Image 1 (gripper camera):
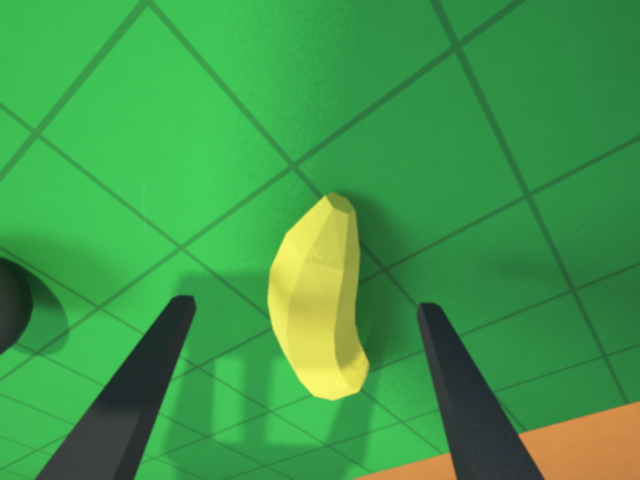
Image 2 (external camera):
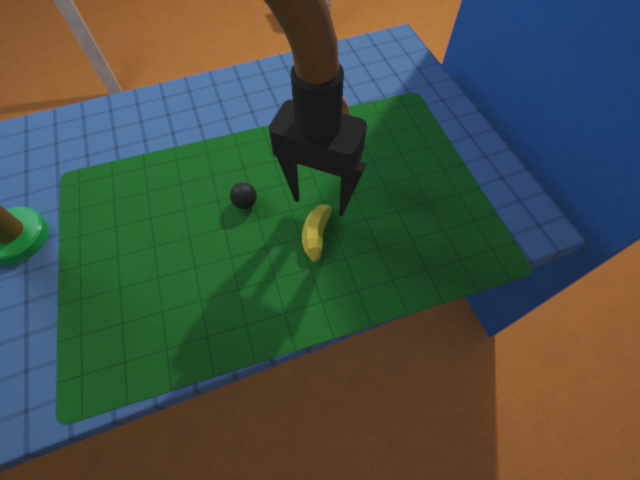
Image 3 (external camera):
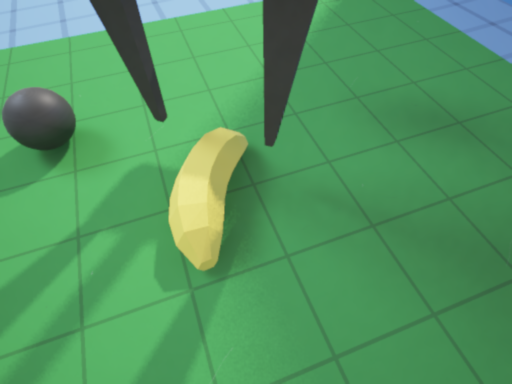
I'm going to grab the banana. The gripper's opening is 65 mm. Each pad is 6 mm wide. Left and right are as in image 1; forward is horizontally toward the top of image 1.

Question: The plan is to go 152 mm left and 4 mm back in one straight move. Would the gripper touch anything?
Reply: Yes
